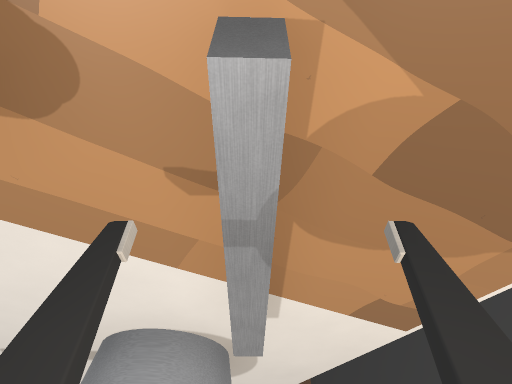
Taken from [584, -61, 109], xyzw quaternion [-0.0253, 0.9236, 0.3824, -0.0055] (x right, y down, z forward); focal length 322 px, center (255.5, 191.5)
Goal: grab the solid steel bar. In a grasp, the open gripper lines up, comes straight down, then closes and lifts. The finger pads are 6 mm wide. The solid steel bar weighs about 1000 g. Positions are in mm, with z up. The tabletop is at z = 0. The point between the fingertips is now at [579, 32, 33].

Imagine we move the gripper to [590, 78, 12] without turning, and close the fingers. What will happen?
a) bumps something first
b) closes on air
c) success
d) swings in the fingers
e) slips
c

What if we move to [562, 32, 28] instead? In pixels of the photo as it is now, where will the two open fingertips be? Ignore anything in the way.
[182, 216] and [423, 216]
